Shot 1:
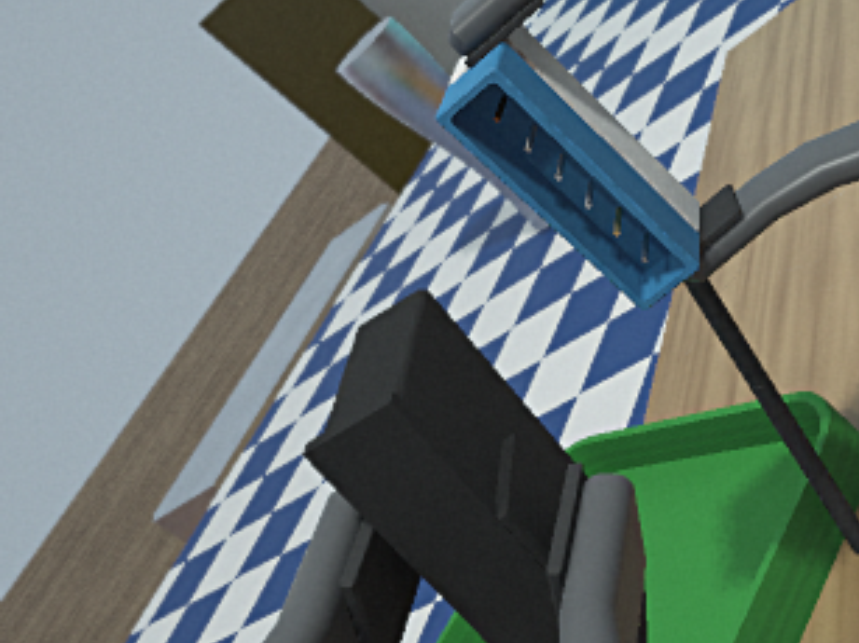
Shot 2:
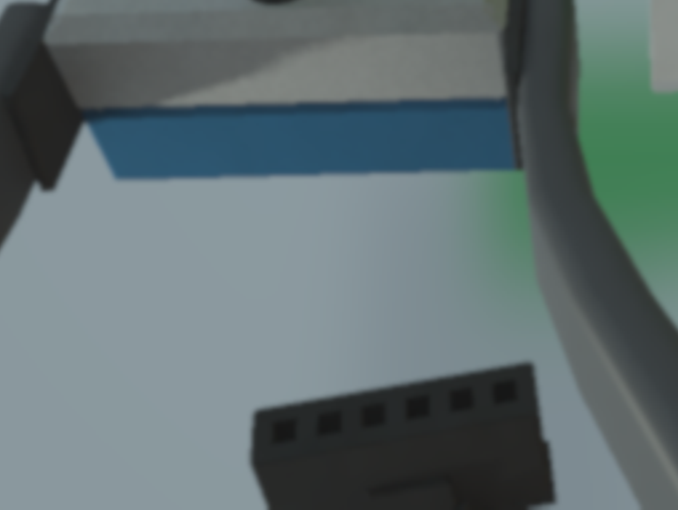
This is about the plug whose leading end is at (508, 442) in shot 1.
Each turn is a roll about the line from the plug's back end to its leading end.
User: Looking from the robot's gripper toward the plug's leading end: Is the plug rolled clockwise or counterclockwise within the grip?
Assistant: Counterclockwise
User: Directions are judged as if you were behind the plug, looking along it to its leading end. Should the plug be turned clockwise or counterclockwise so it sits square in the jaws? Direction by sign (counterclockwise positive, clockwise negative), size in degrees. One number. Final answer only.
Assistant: -27
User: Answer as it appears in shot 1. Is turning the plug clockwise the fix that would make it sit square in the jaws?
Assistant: Yes
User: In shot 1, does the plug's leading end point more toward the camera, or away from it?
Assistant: Away
